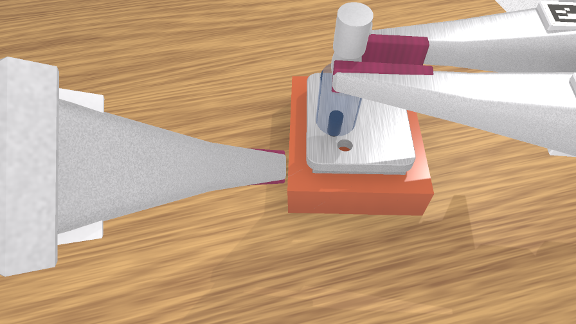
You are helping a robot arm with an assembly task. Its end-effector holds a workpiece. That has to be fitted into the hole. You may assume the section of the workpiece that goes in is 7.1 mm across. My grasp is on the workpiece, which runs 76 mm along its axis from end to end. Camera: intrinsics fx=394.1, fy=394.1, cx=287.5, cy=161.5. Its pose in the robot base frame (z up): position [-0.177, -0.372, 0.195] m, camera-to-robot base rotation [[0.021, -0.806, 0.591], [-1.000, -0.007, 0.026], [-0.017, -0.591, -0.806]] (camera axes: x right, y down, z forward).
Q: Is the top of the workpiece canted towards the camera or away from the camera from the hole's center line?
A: towards
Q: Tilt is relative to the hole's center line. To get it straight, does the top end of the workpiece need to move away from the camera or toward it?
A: Away
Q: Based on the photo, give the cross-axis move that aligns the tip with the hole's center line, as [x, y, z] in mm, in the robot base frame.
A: [-7.3, -5.8, 0.0]
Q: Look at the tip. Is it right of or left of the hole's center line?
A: left
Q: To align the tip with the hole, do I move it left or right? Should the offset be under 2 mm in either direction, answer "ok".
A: right
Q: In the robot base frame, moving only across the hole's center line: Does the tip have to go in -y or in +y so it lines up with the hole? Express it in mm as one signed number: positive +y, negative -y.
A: -5.8
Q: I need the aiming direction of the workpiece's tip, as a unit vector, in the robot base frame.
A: [0.11, 0.02, -0.99]
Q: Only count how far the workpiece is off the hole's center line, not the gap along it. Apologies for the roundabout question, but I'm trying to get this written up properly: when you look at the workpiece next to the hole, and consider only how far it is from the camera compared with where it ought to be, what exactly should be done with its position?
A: Move it closer to the camera
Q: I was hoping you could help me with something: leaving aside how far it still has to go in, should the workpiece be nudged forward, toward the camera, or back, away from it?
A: forward
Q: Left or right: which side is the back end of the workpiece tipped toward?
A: Right
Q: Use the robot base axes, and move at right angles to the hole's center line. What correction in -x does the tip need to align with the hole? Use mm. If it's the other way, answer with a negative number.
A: 7.3
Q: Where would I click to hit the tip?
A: x=333, y=132
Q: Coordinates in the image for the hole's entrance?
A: x=345, y=145
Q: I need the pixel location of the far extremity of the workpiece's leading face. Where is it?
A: x=334, y=127
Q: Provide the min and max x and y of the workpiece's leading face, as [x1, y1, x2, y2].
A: [328, 127, 338, 136]
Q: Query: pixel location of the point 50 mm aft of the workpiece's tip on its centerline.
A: x=345, y=64
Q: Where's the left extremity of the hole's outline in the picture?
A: x=337, y=144
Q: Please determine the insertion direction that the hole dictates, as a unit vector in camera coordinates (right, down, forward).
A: [0.02, 0.59, 0.81]
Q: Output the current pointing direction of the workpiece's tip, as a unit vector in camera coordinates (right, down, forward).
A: [0.00, 0.50, 0.87]
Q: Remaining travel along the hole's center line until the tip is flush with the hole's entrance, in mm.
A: 1.9 mm
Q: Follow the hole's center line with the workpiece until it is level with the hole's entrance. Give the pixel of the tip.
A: x=333, y=134
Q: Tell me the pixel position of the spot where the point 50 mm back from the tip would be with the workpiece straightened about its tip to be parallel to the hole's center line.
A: x=342, y=55
